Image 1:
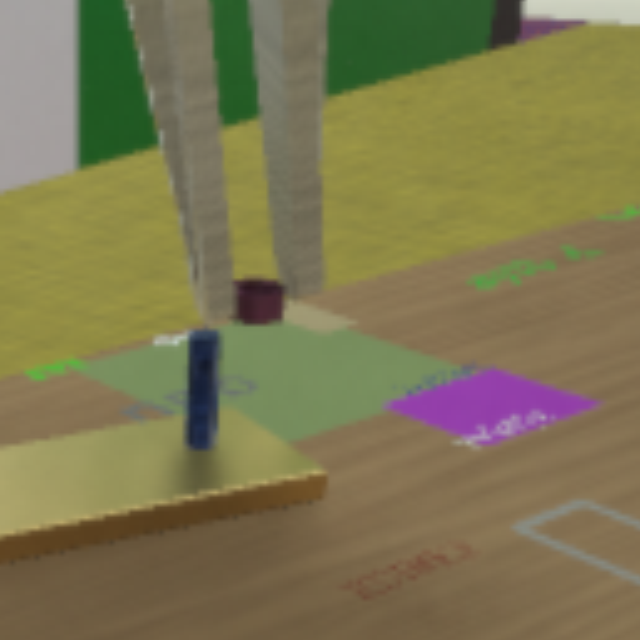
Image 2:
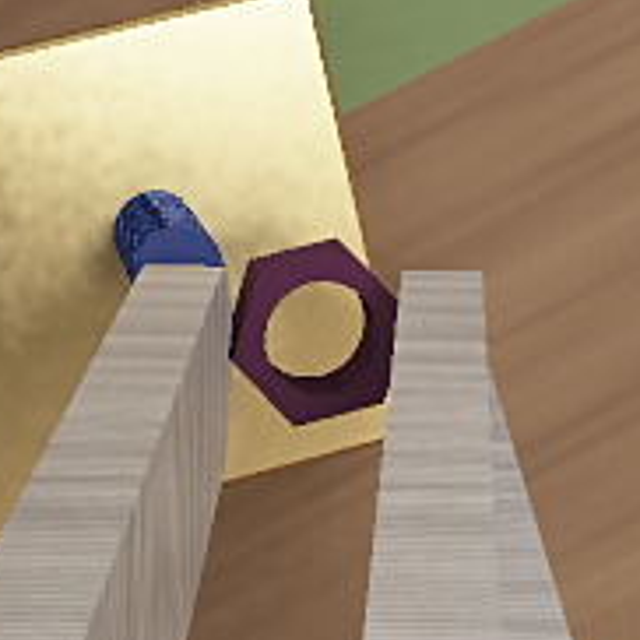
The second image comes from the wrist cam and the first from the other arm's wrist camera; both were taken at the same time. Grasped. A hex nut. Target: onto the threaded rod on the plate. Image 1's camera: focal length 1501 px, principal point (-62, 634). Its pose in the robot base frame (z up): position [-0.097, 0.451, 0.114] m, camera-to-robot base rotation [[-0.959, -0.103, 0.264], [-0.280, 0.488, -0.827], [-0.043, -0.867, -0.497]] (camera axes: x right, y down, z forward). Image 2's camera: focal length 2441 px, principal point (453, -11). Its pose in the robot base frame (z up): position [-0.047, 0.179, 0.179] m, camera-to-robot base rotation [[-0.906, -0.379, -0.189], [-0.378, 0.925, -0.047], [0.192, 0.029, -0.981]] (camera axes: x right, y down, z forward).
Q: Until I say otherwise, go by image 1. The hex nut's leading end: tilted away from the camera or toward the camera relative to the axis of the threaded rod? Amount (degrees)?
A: away, 1.1°
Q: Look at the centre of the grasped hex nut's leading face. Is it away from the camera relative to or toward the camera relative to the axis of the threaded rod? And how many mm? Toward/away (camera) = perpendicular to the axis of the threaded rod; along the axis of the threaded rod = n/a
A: toward, 0.4 mm
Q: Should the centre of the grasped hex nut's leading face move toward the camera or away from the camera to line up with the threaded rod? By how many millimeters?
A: away, 0.4 mm
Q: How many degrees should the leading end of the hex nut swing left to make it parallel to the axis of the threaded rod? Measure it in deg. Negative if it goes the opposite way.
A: -1.1
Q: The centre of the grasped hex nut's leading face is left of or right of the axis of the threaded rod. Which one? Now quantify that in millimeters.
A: right, 8.2 mm
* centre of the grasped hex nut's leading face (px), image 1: (254, 315)
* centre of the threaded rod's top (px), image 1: (205, 333)
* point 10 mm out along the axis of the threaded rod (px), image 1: (207, 277)
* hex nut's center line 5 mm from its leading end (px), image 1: (256, 287)
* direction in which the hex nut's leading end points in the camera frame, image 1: [0.03, 0.86, 0.52]
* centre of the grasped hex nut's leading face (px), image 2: (309, 322)
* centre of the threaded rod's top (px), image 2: (178, 272)
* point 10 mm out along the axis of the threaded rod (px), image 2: (192, 297)
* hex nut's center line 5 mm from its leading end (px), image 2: (321, 337)
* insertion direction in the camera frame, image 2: [-0.19, -0.03, 0.98]
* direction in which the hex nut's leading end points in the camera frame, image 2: [-0.21, -0.05, 0.98]
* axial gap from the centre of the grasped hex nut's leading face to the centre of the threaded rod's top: 3.5 mm
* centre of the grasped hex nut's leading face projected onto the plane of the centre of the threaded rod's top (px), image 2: (302, 313)
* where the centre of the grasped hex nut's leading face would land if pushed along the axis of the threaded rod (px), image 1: (253, 335)
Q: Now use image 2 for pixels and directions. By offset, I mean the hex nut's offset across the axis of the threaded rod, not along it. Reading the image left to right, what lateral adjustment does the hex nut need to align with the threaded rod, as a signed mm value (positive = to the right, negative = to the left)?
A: -7.7 mm
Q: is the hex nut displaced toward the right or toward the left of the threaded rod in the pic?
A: toward the right
